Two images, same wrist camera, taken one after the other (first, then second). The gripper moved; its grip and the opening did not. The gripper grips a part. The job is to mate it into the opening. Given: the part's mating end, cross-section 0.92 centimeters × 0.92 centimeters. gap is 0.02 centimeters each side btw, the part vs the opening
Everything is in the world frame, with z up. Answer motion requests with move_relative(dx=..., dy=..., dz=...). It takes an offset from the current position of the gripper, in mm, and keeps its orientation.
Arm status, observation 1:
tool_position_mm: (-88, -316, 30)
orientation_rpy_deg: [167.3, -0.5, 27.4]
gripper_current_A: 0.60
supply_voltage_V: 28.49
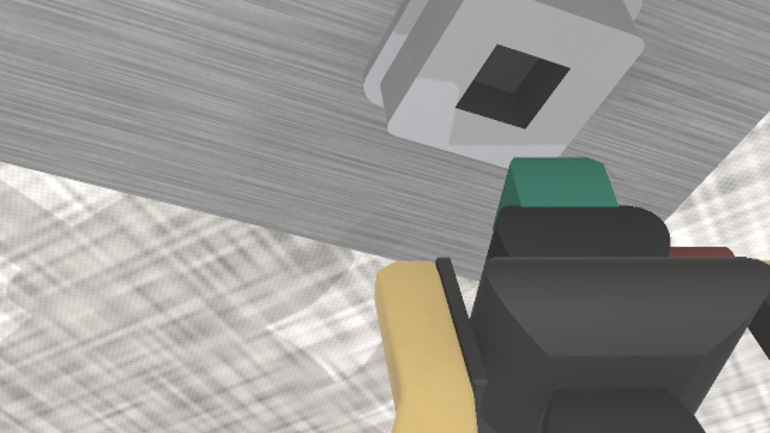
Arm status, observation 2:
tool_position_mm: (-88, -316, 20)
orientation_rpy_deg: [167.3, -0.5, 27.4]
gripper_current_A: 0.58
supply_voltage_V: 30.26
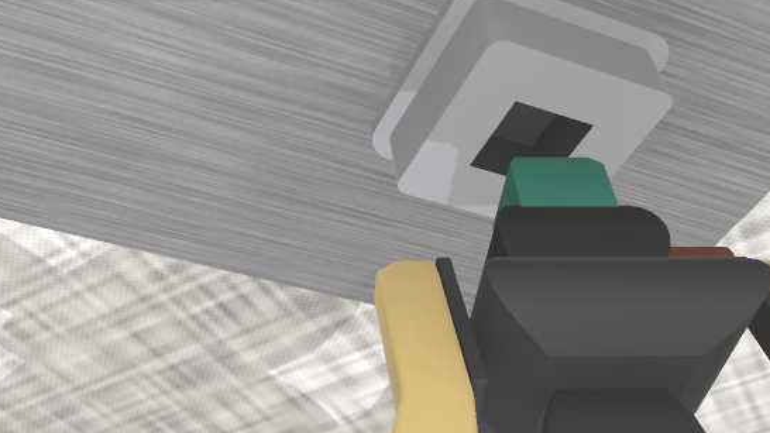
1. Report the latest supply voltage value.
30.26 V
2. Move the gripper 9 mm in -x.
move_relative(dx=-9, dy=0, dz=0)
